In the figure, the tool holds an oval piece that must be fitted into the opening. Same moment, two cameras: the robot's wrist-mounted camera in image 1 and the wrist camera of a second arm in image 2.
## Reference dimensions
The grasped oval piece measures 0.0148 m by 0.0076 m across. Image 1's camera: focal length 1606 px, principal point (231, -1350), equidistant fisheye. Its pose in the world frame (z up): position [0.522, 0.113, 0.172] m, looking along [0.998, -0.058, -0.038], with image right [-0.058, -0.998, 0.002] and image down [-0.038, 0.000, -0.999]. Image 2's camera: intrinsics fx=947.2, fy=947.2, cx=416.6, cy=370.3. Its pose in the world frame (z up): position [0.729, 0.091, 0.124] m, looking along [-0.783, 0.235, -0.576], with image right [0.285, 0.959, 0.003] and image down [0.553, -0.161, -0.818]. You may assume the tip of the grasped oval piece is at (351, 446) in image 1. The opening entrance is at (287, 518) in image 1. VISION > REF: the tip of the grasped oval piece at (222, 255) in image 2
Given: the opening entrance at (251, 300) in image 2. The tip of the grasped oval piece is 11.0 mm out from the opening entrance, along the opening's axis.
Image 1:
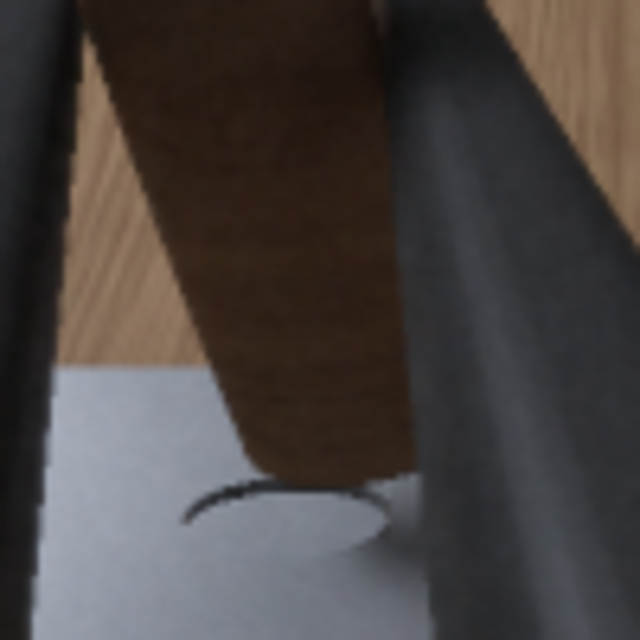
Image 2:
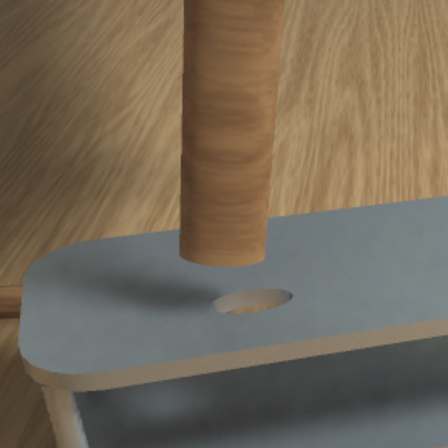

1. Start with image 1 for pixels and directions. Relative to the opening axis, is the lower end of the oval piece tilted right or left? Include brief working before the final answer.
Lower end at (351, 446)
50 mm back along its center line: (247, 88)
If it were straight, that would be at (394, 105)
The difference has a component of 148.3 px left
At about 19.07 px/mm, that's 148.3 / 19.07 = 7.8 mm
Its top leans asin(7.8 / 50) = 9° that way, so its lower end points right
Answer: right
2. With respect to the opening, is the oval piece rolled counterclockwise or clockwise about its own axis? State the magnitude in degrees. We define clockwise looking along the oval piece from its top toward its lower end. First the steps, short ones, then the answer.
Across its lower end, its midline runs from (248, 454) to (453, 435)
Matched to the opening, that would run from (248, 458) to (453, 430)
So it's rolled about 3° clockwise
Answer: clockwise, 3°
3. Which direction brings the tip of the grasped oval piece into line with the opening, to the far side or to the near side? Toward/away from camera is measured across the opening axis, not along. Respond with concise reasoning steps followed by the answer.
Image 1: lower end at (351, 446), opening at (287, 518)
Image 2: lower end at (222, 255), opening at (251, 300)
Let g be the gap along the axis, d the offset away from image 1's camera, and s the offset to the right in image 1
s ≈ 3.9 mm
In image 1 it looks 6.3 mm out along the axis: 0.36 g + 0.93 d - 0.03 s = 6.3
In image 2 it looks 8.4 mm out along the axis: 0.86 g - 0.51 d + 0.04 s = 8.4
Solving: g = 11.1 mm, d = 2.6 mm
Answer: near side
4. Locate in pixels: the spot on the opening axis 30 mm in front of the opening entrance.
(298, 374)
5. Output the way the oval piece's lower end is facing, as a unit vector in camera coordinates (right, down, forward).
[0.15, 0.99, 0.00]
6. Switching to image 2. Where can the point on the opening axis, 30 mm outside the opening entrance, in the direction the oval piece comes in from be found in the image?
(234, 146)
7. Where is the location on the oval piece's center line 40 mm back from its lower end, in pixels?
(233, 25)
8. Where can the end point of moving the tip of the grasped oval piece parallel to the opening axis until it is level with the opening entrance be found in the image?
(229, 309)
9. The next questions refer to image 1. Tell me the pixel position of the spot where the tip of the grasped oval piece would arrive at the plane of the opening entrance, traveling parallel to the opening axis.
(344, 494)
